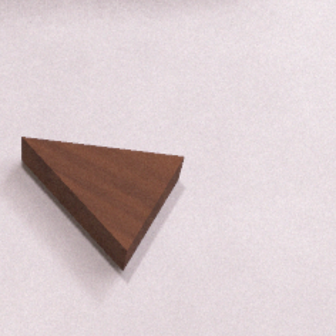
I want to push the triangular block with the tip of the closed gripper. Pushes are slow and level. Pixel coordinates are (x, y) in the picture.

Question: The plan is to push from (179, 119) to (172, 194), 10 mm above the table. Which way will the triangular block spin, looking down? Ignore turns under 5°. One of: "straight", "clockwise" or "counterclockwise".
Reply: clockwise
